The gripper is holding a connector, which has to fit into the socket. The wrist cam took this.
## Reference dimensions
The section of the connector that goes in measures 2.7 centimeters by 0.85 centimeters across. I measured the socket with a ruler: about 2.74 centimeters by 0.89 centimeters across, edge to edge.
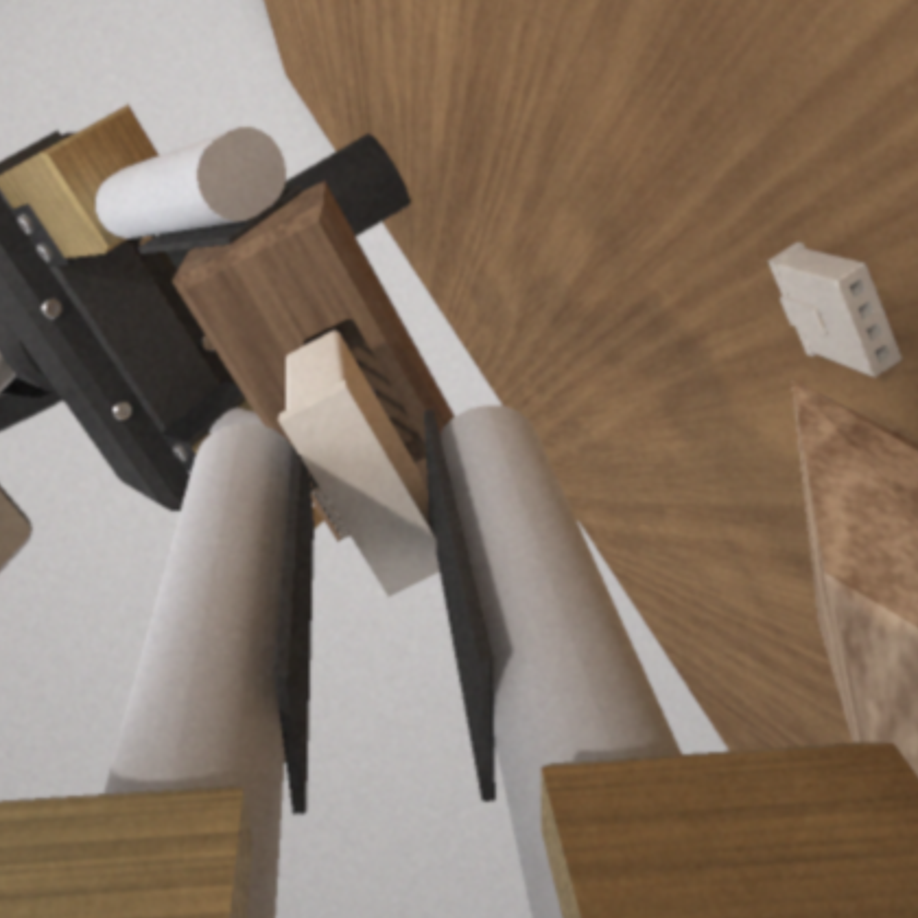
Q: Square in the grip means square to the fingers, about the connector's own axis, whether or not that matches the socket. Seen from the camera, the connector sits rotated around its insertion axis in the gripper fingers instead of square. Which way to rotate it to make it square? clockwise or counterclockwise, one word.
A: clockwise
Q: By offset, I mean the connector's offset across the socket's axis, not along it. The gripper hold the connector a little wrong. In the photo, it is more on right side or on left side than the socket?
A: Left side
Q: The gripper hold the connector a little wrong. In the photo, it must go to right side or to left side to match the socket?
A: Right side
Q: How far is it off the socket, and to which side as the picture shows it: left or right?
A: 2.1 mm to the left
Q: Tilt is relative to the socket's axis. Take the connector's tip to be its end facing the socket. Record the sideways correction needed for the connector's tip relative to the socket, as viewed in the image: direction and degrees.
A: Right, 4°
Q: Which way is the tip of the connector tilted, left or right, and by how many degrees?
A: Left, 4 degrees
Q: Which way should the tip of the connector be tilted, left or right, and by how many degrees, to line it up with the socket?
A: Right, 4 degrees
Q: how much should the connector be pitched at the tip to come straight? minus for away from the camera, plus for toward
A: +2°
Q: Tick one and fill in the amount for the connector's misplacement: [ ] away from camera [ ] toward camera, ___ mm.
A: Toward camera, 1.8 mm
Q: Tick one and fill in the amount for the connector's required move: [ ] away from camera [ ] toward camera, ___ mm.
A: Away from camera, 1.8 mm
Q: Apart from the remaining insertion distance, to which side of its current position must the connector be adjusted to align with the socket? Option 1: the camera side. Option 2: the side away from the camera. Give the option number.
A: 2
